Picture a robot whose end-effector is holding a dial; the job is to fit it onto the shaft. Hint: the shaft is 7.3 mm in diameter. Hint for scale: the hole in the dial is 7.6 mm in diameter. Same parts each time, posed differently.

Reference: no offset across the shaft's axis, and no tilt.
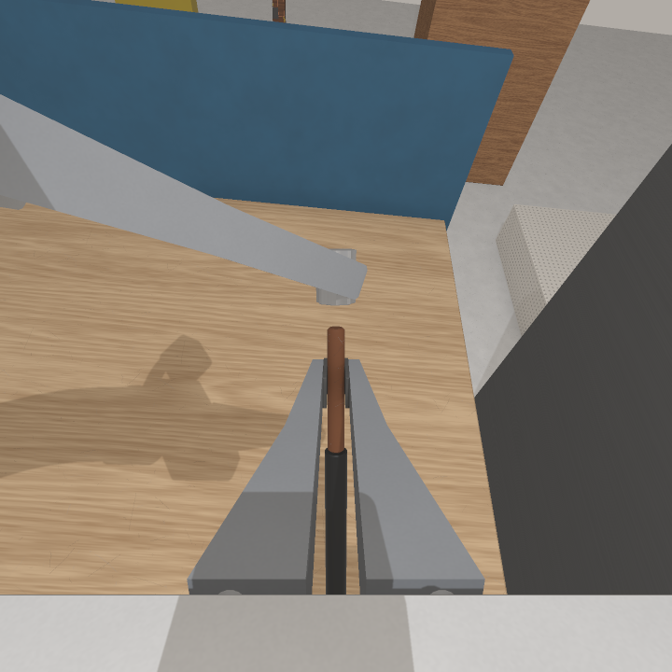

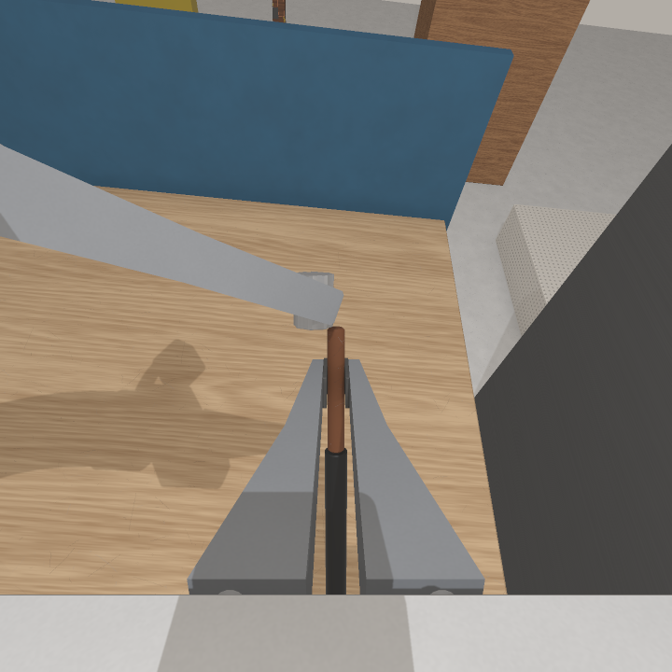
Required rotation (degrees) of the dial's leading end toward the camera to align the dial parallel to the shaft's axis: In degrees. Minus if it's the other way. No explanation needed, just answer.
-1

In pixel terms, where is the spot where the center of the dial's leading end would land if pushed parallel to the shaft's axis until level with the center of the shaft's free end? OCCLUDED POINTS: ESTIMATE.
[313, 329]

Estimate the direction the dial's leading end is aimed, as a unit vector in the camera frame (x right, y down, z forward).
[-0.02, 0.97, 0.24]

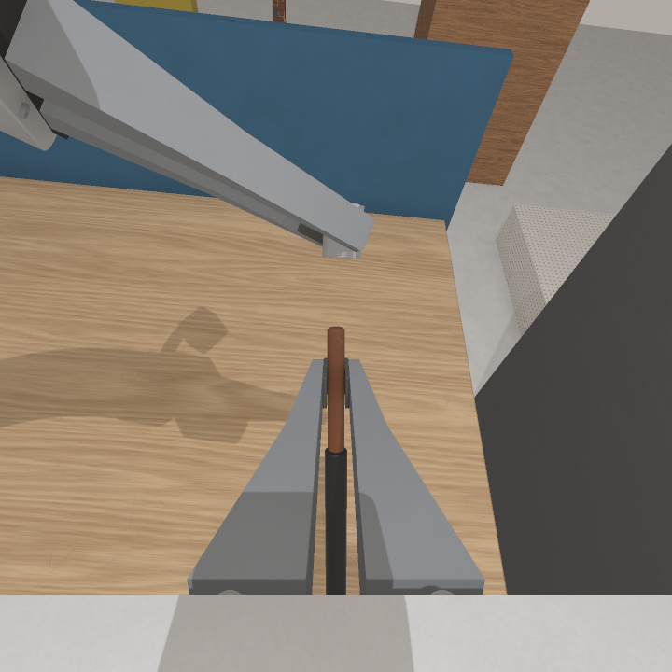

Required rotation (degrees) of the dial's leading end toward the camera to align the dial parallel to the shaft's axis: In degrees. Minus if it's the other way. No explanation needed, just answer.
-5

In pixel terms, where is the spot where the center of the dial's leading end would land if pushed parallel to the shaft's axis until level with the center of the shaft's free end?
[341, 323]

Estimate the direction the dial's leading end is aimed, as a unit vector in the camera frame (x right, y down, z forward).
[-0.06, 0.98, 0.17]

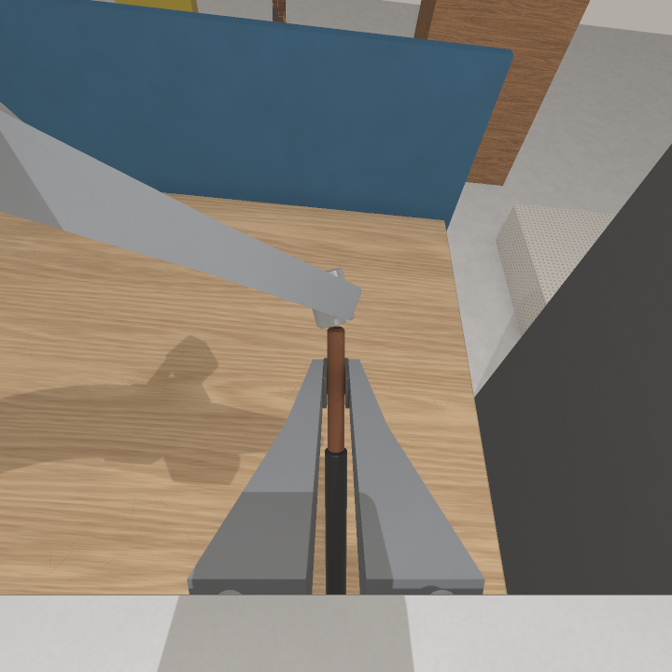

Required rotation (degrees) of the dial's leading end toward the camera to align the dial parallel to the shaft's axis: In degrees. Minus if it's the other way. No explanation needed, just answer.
-3

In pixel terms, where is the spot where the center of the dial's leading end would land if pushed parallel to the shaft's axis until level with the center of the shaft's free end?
[335, 327]

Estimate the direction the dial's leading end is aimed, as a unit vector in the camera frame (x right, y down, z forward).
[0.26, 0.94, 0.21]

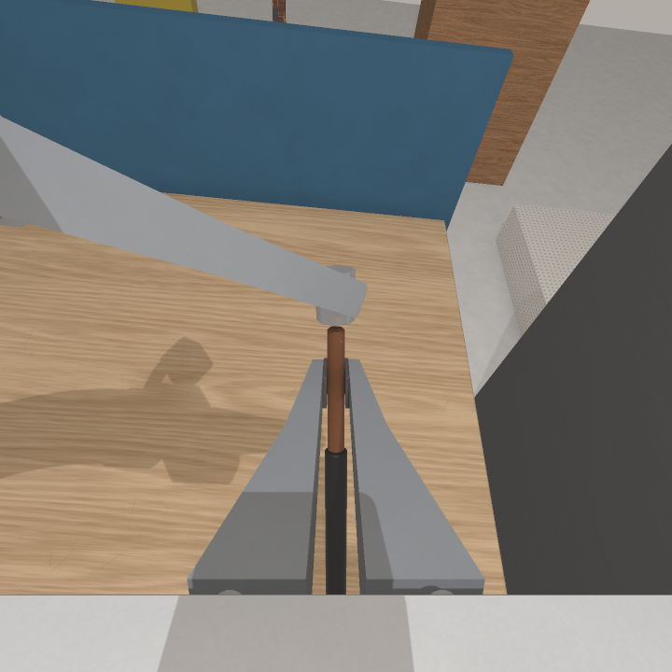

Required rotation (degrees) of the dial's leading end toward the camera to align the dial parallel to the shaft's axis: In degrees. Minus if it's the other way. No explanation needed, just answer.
6

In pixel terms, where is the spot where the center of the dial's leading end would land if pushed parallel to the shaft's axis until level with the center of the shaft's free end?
[335, 327]

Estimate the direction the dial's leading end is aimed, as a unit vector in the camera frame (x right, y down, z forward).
[0.01, 0.93, 0.36]

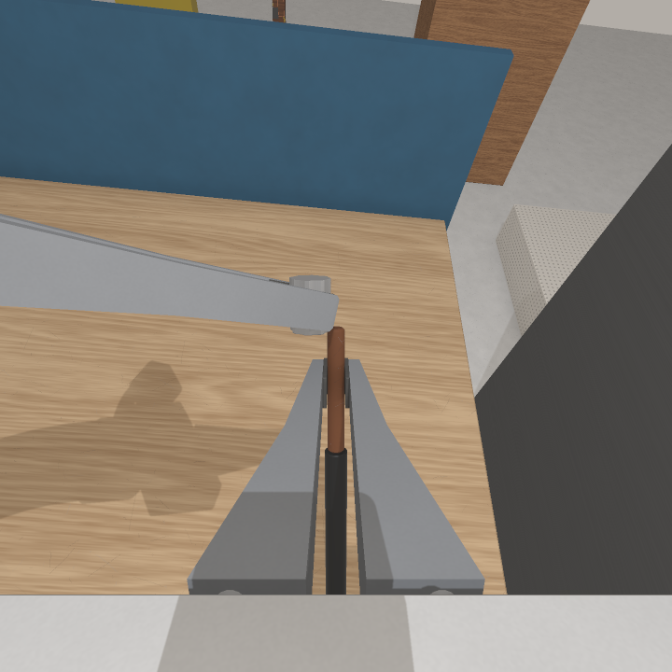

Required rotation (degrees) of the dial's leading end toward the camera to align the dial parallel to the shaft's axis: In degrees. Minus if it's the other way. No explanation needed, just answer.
1

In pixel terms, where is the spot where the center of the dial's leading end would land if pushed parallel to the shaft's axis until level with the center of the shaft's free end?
[310, 331]

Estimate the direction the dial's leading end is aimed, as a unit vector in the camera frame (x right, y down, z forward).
[-0.01, 0.96, 0.27]
